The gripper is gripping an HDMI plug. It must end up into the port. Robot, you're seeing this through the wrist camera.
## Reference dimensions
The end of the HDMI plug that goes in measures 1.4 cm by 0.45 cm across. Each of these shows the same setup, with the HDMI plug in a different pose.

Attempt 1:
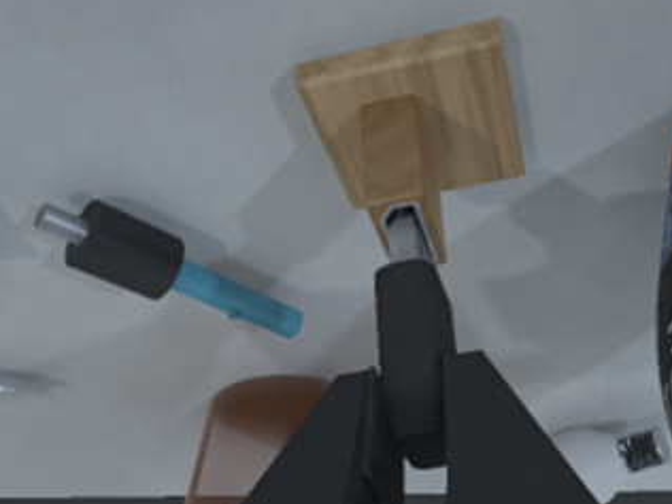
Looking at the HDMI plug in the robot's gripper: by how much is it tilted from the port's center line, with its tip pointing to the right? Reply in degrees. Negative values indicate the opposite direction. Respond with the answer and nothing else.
-0.5
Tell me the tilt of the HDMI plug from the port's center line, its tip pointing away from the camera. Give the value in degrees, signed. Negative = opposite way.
0.1
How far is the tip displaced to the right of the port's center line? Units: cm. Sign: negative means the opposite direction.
0.0
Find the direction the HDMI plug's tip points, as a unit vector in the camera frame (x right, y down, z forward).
[-0.08, -0.86, 0.50]

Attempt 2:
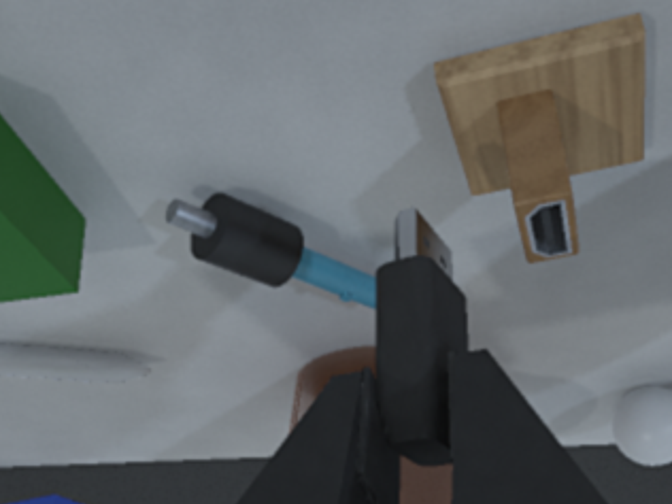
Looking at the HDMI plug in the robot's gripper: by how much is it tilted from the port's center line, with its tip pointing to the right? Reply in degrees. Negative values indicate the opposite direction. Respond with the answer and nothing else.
3.8
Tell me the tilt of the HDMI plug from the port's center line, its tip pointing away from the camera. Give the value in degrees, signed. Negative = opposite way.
-0.6
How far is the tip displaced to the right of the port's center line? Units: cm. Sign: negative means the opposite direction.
-2.0
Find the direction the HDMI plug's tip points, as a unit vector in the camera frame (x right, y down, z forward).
[-0.02, -0.91, 0.41]

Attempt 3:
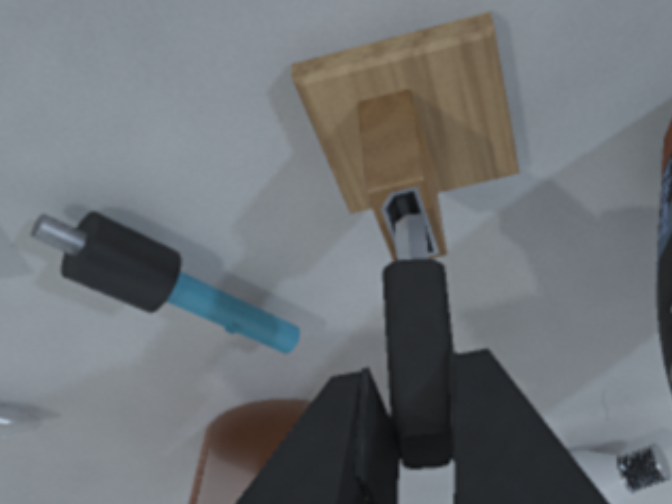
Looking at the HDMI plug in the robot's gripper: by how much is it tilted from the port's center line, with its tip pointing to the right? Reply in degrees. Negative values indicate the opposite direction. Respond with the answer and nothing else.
2.4
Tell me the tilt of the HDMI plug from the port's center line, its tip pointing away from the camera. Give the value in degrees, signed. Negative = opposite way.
-5.2
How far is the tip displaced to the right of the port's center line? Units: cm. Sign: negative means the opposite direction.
0.0
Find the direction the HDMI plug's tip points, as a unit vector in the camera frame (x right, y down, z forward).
[-0.07, -0.87, 0.48]

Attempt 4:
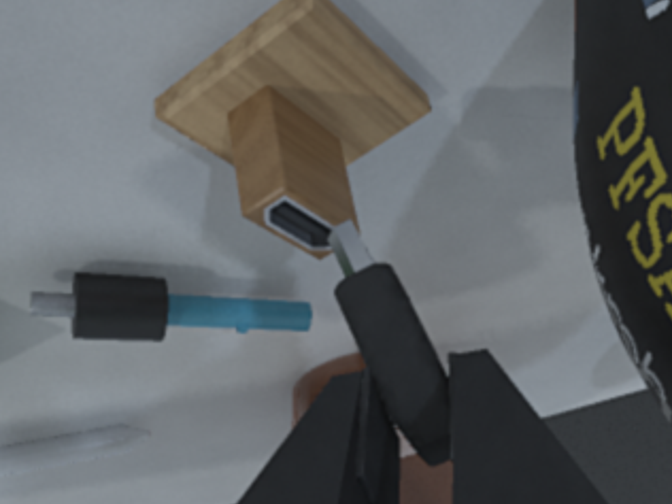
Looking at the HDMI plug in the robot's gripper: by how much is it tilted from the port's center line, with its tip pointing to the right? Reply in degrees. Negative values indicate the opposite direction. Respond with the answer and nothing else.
-11.6
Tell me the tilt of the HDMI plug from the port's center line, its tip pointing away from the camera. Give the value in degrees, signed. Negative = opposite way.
-2.7
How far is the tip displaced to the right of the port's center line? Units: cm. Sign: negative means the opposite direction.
0.6
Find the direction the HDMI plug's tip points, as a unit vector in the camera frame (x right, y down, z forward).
[-0.40, -0.83, 0.38]

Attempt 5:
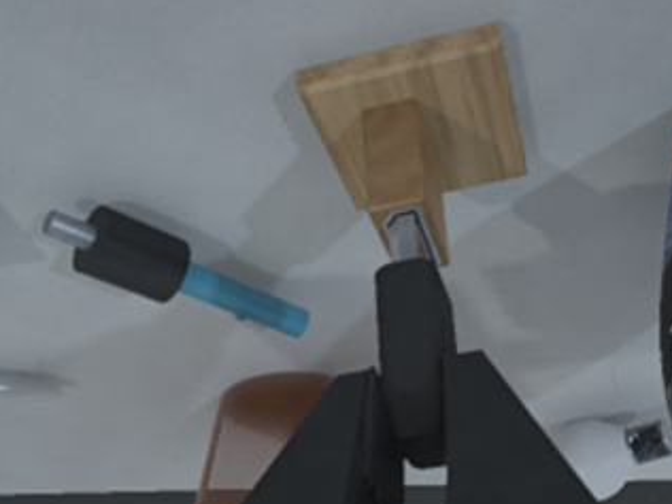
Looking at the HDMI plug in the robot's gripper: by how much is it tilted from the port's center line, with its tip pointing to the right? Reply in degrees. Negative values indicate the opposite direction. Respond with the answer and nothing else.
0.0
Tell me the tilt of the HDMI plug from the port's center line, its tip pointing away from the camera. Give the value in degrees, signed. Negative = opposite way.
0.0
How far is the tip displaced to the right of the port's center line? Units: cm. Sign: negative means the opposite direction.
0.0
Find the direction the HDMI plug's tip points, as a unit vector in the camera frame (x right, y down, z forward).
[-0.07, -0.87, 0.48]

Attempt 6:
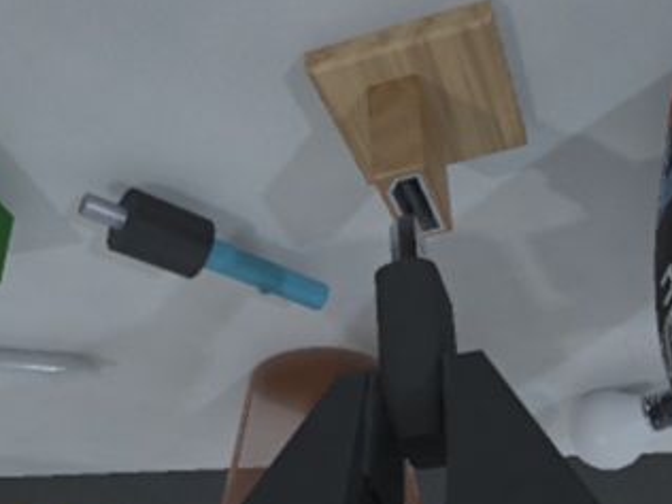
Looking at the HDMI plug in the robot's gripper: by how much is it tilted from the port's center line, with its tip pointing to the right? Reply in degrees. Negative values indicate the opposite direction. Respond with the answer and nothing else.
0.0
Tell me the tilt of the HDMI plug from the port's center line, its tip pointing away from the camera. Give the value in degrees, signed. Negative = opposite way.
0.0
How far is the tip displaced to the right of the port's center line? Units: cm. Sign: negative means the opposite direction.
-0.1
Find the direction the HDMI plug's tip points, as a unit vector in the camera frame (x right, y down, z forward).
[-0.07, -0.87, 0.48]

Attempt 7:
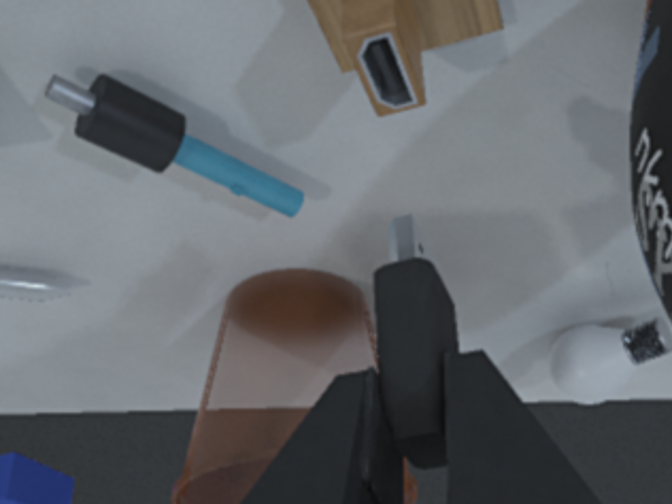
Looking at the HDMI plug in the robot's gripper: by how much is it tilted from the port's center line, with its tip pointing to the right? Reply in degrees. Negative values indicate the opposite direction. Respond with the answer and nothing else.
0.0
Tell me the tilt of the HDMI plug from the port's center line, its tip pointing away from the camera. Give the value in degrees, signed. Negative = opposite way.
0.0
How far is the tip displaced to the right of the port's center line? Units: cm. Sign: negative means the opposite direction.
0.2
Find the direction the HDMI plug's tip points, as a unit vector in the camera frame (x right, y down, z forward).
[-0.07, -0.87, 0.48]

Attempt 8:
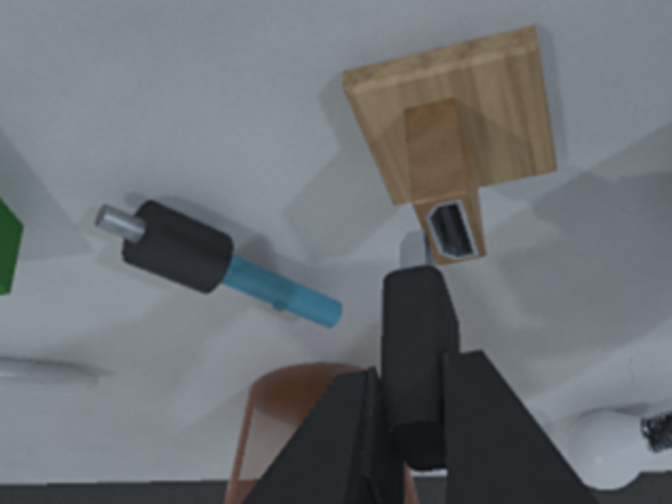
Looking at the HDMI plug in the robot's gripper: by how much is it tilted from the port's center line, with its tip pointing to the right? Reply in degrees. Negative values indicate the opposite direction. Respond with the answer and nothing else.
2.5
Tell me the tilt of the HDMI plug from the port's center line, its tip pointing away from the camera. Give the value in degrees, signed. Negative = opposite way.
10.4
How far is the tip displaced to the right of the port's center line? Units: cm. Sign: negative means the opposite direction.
-0.5
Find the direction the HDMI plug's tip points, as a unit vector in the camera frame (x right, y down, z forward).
[-0.01, -0.77, 0.63]
